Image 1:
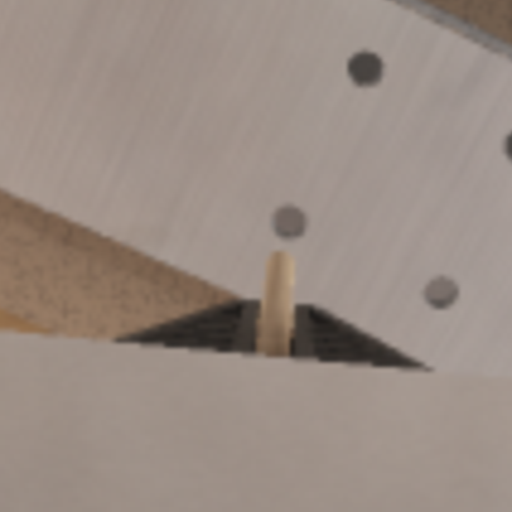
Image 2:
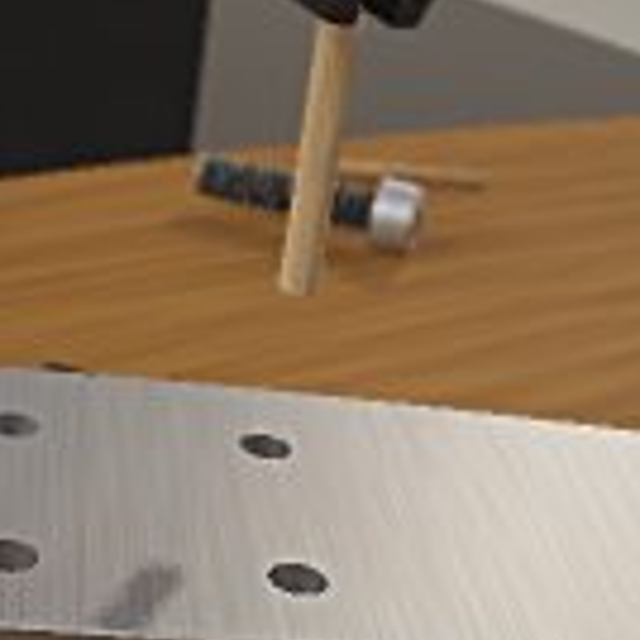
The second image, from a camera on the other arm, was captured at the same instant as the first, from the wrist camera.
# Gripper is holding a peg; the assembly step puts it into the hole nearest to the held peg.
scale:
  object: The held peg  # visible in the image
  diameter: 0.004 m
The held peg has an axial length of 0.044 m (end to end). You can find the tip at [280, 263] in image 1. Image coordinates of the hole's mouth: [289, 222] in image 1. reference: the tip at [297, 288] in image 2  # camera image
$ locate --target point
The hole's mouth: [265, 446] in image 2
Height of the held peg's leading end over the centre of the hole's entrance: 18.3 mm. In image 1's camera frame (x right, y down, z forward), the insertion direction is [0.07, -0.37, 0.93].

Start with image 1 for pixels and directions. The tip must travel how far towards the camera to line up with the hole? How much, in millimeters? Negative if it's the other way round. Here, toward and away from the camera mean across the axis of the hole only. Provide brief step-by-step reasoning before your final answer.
Image 1: tip at [280, 263], hole at [289, 222]
Image 2: tip at [297, 288], hole at [265, 446]
Let g be the gap along the axis, d the offset away from image 1's camera, and s the offset to the right in image 1
s ≈ -0.8 mm
In image 1 it looks 6.0 mm out along the axis: 0.32 g + 0.95 d + 0.01 s = 6.0
In image 2 it looks 16.7 mm out along the axis: 0.9 g + 0.37 d - 0.23 s = 16.7
Solving: g = 18.3 mm, d = 0.2 mm
So: 0.2
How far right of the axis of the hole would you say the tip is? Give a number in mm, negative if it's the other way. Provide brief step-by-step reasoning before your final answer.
Tip at [280, 263], hole at [289, 222]
Gap along the axis ≈ 18.3 mm
Pushed straight in, it lands at [284, 223]
Its miss has a component of 5.0 px left
Scale that way ≈ 6.33 px/mm
Offset = 5.0 / 6.33 = 0.8 mm
So: -0.8
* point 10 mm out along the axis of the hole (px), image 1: [287, 243]
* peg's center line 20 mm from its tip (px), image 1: [275, 318]
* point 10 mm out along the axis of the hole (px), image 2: [279, 362]
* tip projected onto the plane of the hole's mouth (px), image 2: [271, 445]
